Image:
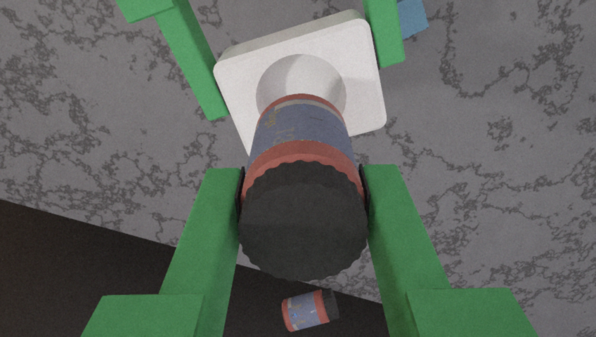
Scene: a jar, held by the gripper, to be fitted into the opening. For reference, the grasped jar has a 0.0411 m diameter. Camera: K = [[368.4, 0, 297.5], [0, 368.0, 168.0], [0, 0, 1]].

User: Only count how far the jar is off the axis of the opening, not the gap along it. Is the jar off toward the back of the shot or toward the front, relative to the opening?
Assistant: Toward the back
